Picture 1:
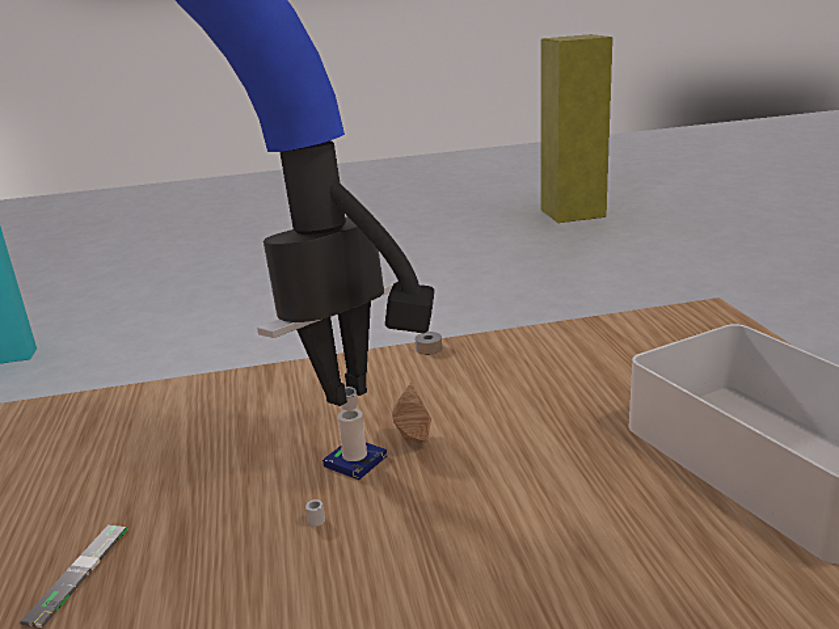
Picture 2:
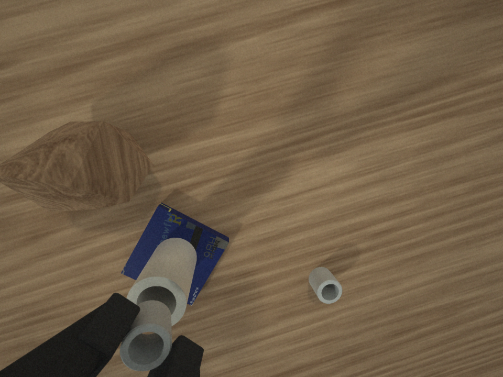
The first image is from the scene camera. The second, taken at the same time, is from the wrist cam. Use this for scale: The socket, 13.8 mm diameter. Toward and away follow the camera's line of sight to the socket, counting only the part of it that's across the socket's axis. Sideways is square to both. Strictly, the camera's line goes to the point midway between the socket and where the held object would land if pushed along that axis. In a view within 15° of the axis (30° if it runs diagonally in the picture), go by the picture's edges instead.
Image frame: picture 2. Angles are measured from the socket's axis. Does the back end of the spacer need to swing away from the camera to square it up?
Yes
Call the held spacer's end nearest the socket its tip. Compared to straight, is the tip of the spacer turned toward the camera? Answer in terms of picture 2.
No
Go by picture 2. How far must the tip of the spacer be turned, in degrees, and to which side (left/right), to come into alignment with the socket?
8 degrees, right
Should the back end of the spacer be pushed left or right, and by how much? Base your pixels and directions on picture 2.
Left, 8°
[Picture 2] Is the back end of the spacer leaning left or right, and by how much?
Right, 8°
